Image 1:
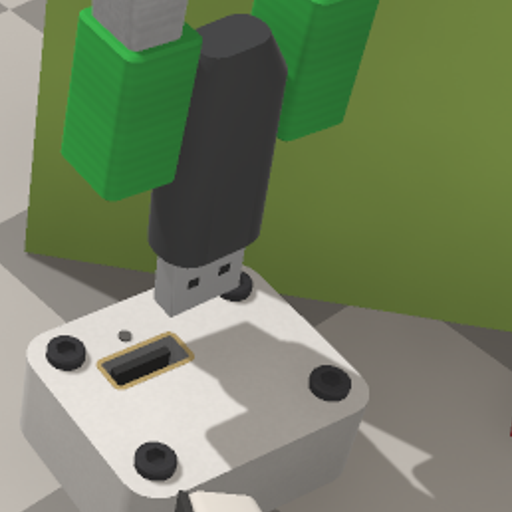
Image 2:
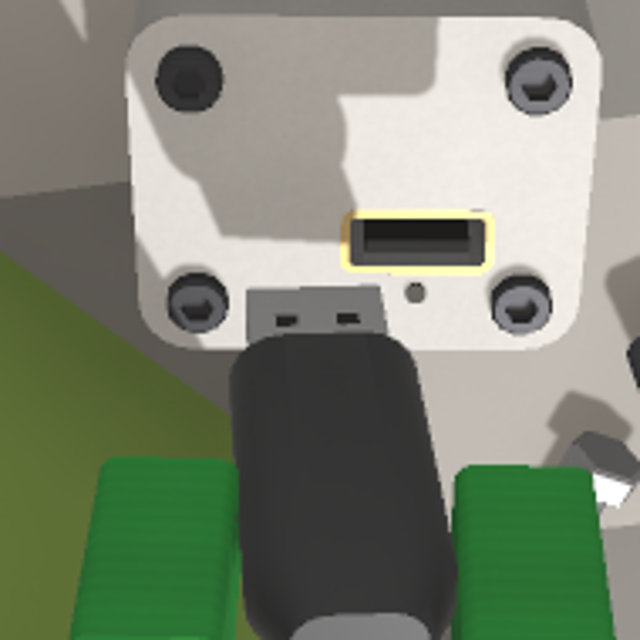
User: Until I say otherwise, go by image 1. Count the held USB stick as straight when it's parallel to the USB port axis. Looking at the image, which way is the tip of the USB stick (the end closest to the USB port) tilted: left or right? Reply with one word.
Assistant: right
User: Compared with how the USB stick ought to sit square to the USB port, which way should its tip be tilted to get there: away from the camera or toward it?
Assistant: Toward it
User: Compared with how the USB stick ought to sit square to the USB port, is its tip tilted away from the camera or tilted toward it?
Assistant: Away from the camera
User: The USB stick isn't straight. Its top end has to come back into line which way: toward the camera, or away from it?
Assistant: away
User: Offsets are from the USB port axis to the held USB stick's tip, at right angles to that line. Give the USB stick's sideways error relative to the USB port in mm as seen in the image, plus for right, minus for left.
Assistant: +5 mm
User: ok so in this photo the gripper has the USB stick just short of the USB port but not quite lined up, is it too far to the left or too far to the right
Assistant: too far to the right
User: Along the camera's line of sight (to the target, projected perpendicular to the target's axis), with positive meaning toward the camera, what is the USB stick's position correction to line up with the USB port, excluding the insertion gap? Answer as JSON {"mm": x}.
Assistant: {"mm": 8}
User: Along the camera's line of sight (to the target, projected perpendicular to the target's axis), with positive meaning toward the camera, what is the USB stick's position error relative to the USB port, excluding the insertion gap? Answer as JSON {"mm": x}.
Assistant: {"mm": -8}
